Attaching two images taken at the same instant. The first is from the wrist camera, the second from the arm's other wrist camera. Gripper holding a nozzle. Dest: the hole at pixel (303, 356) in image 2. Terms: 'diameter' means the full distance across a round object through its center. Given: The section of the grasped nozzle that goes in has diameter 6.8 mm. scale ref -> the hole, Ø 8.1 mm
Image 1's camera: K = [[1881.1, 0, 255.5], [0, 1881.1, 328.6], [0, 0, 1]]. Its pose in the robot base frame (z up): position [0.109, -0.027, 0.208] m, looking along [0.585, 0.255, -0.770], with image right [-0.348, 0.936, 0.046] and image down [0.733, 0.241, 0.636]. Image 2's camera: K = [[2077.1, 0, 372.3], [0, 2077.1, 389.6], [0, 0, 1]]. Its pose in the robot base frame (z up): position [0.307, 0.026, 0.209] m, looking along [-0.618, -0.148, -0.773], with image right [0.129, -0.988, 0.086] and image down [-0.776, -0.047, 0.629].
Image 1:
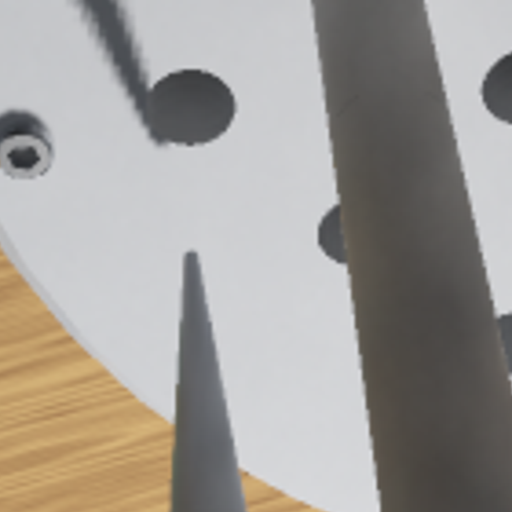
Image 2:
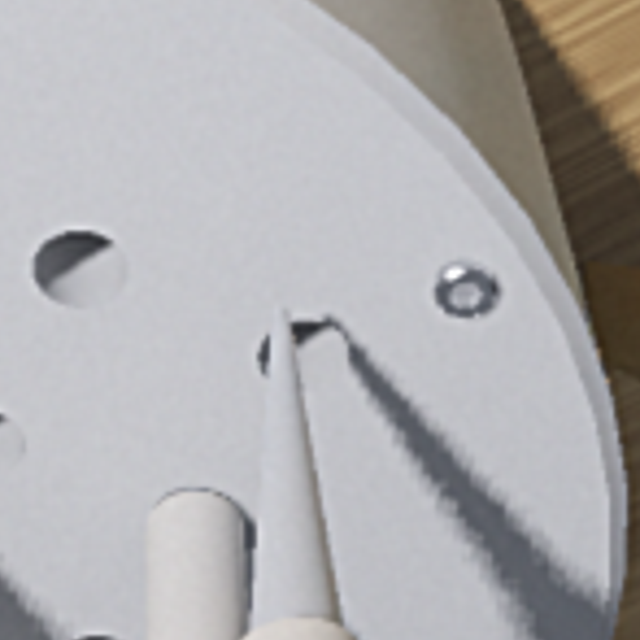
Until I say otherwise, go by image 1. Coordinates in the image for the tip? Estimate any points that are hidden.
(191, 256)

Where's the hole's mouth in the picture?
(190, 107)

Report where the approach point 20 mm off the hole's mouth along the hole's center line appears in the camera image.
(195, 242)

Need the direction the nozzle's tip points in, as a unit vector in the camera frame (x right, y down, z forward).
[-0.07, -0.63, 0.77]

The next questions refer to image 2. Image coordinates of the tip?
(280, 313)

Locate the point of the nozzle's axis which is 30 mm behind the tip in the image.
(294, 571)

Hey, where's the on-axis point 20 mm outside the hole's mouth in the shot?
(318, 510)

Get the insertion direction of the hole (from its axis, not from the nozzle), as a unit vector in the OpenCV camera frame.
[-0.09, -0.63, 0.77]

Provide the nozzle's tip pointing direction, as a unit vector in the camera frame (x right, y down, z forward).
[-0.07, -0.63, 0.77]

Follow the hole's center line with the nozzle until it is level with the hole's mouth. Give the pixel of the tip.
(275, 258)

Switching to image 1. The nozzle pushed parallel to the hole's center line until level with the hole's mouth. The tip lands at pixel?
(189, 206)

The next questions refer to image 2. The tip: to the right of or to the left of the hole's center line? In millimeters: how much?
left, 1.6 mm

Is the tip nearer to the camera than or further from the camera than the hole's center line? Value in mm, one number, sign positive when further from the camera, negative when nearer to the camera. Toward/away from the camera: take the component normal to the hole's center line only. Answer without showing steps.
-10.8

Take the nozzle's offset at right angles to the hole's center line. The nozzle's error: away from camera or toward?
Toward the camera.

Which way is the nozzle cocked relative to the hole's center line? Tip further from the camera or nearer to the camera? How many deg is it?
0°
